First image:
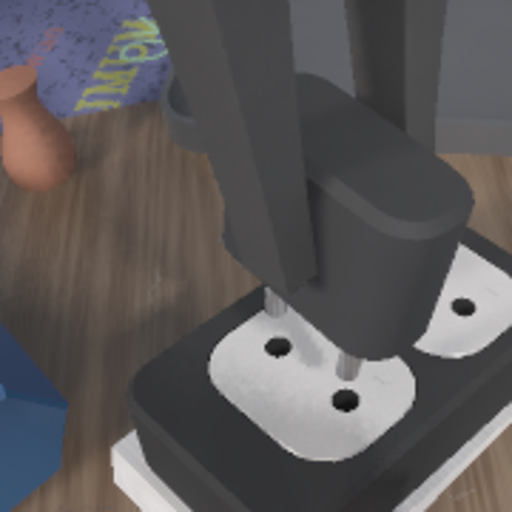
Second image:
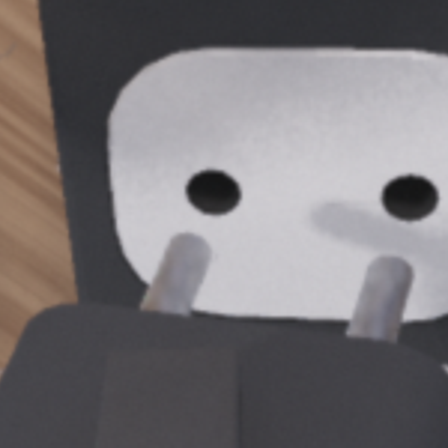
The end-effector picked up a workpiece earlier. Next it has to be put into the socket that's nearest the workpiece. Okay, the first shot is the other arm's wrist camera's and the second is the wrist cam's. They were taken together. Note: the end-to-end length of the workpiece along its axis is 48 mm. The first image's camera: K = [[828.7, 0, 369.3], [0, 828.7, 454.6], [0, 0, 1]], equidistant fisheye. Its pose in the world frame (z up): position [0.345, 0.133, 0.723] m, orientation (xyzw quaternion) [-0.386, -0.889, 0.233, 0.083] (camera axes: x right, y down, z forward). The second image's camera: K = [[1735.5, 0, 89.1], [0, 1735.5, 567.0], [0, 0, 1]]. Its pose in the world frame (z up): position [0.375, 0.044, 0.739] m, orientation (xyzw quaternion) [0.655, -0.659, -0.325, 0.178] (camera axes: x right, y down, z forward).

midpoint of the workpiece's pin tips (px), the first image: [310, 341]
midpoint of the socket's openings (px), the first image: [311, 373]
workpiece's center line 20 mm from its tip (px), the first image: [324, 269]
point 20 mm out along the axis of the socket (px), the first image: [310, 302]
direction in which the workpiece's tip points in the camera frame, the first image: [-0.18, 0.49, 0.85]
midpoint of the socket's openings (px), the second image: [310, 195]
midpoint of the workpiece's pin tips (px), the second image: [290, 258]
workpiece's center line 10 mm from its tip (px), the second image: [263, 331]
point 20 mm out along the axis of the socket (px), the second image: [288, 330]
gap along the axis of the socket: 11 mm
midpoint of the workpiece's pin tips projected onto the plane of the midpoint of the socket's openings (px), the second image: [302, 187]
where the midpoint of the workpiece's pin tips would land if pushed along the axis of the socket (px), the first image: [310, 377]
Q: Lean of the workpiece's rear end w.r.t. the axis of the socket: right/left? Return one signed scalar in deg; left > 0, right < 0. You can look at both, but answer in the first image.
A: -7.3
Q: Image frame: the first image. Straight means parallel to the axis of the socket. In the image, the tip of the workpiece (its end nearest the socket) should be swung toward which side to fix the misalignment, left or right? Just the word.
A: right
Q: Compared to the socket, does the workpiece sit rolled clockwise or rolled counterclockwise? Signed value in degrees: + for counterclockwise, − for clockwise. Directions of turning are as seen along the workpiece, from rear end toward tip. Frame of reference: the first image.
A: 0.7
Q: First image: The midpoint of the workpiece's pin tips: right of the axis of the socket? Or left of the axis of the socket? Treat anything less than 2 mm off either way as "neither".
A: neither
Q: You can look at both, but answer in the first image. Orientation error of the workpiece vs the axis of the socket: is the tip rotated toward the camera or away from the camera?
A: away
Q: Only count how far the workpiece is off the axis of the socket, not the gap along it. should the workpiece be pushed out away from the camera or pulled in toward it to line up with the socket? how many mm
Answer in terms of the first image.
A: pushed out away from the camera, 1 mm
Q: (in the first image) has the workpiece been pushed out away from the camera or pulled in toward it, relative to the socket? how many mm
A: pulled in toward the camera, 1 mm
